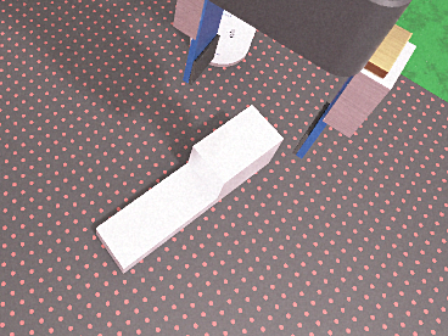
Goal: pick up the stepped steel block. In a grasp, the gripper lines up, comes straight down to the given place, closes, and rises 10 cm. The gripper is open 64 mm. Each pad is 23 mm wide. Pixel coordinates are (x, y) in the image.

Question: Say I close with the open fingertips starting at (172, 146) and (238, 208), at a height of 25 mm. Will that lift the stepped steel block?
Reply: Yes.
